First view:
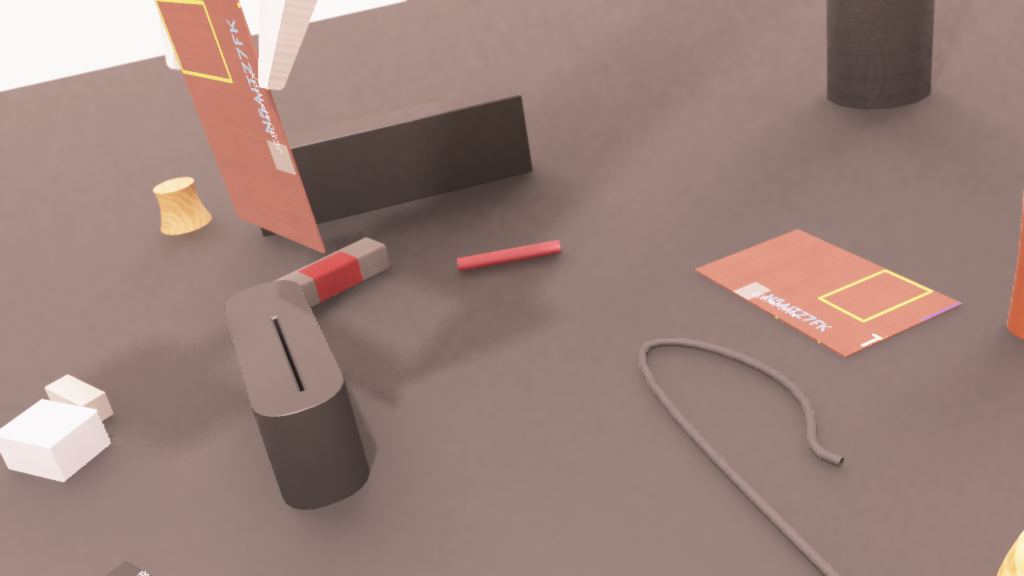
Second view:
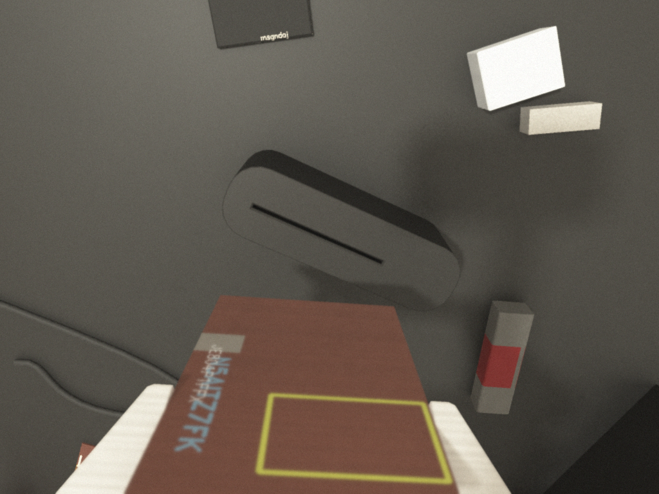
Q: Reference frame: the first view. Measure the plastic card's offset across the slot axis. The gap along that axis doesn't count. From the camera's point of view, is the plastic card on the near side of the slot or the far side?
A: The far side.

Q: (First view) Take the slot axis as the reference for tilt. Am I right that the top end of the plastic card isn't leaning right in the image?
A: Yes

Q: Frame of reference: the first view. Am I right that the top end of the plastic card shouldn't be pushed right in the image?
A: No

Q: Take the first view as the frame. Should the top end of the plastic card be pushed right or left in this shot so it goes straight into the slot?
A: Right.

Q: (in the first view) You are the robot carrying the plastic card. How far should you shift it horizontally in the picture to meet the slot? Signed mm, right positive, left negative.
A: -8.2 mm

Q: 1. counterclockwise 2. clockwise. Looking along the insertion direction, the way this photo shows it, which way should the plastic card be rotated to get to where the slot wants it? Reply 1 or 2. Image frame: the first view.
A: 2

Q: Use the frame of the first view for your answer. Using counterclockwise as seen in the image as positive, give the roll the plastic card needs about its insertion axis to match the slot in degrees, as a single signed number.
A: -21
